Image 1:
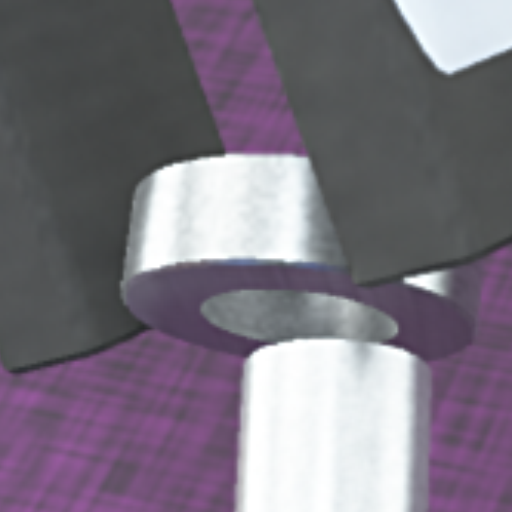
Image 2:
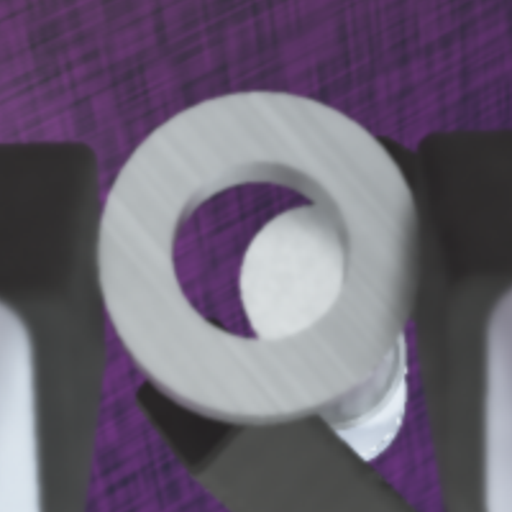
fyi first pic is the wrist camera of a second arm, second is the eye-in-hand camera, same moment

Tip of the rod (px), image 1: (337, 371)
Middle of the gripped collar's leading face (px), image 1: (299, 319)
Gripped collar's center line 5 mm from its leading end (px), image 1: (308, 241)
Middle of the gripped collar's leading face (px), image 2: (258, 265)
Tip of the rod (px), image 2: (317, 281)
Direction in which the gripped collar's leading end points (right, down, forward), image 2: [-0.08, 0.34, 0.94]
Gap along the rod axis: 4.3 mm
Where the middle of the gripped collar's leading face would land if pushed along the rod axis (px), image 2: (261, 276)
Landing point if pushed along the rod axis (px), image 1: (296, 387)

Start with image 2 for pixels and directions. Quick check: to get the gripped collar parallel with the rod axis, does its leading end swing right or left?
Right

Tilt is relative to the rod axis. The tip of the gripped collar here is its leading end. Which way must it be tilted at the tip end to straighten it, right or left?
right
